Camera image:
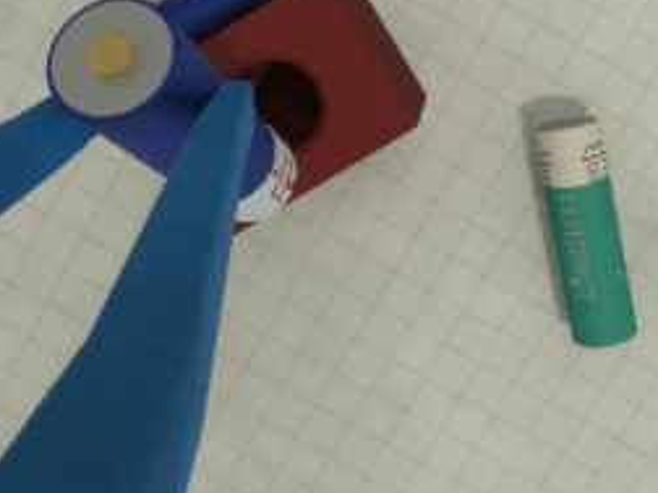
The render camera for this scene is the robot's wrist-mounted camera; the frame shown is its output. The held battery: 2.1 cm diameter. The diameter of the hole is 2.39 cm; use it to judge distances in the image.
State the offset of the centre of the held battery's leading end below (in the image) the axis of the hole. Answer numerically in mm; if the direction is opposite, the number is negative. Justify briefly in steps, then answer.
Tip at [250, 176], hole at [272, 108]
Gap along the axis ≈ 22.6 mm
Pushed straight in, it lands at [271, 158]
Its miss has a component of 50.1 px toward the bottom of the picture
Scale that way ≈ 4.0 px/mm
Offset = 50.1 / 4.0 = 12.5 mm
Answer: 12.5
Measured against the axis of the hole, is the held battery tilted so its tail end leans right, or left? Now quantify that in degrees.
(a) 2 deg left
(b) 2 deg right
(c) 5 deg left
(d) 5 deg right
c
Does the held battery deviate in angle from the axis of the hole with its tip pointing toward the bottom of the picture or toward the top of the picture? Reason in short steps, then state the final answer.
Tip at [250, 176]
50 mm back along its center line: [163, 101]
If it were straight, that would be at [183, 235]
The difference has a component of 128.0 px toward the top of the picture
At about 5.76 px/mm, that's 128.0 / 5.76 = 22.2 mm
Its tail end leans asin(22.2 / 50) = 26° that way, so its tip points toward the bottom of the picture
Answer: down
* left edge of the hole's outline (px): [223, 108]
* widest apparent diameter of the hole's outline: 98 px
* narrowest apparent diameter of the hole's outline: 94 px
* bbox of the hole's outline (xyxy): [223, 60, 320, 155]
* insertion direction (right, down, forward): [0.00, -0.12, 0.99]
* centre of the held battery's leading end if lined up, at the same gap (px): [251, 121]
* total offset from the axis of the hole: 12.5 mm
